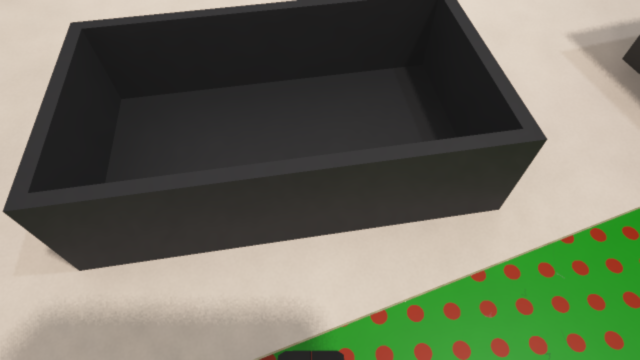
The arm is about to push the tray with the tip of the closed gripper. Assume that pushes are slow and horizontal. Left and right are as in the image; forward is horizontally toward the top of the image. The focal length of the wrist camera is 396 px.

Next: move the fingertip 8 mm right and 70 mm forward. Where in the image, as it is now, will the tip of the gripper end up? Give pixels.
(338, 122)

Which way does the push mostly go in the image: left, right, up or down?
up

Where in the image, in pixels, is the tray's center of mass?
(282, 124)

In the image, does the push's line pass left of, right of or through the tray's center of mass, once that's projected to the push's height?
Right of it

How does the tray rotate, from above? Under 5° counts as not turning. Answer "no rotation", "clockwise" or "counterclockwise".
counterclockwise

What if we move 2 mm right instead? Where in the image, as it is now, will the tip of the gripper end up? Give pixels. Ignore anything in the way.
(322, 356)

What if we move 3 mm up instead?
(310, 353)
